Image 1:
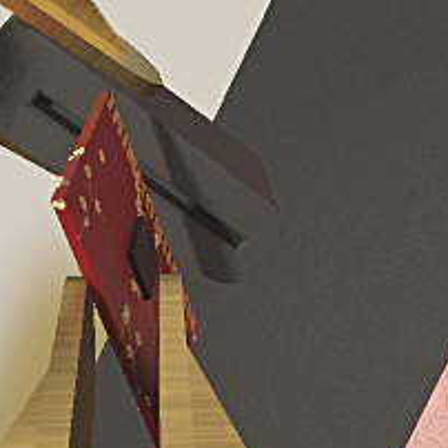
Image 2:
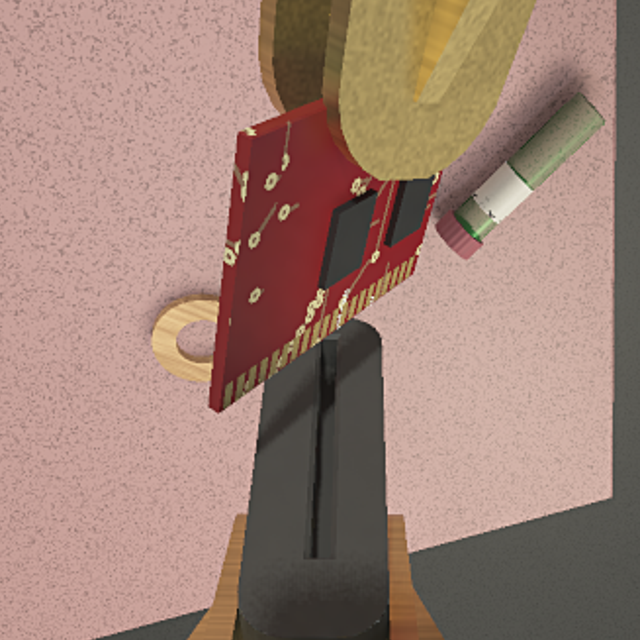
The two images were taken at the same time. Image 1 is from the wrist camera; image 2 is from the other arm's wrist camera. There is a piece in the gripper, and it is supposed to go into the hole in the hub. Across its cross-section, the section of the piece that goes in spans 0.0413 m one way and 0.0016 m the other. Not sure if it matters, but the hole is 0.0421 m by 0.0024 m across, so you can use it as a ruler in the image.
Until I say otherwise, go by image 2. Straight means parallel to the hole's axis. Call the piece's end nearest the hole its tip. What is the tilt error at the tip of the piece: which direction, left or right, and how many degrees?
Left, 10°
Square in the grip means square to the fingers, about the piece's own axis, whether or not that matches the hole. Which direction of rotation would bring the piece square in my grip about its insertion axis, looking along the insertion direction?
Clockwise
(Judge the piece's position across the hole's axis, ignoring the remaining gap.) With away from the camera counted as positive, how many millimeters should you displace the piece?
-2.2 mm
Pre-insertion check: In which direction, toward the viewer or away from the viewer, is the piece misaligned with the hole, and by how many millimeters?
Away from the viewer, 2.2 mm
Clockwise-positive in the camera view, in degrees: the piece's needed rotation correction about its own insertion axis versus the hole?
-35°
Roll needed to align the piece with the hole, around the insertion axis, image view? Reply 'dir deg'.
ccw 35
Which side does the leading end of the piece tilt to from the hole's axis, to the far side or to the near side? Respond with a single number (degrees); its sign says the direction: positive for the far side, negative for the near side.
1
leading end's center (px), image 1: [151, 214]
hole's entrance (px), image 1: [140, 174]
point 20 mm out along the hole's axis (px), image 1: [138, 218]
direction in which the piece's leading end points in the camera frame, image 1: [0.07, -0.42, 0.91]
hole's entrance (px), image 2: [325, 430]
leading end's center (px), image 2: [323, 333]
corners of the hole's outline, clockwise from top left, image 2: [321, 336], [337, 336], [330, 555], [309, 554]
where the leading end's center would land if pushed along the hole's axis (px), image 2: [325, 419]
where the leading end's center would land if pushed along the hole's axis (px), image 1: [152, 182]
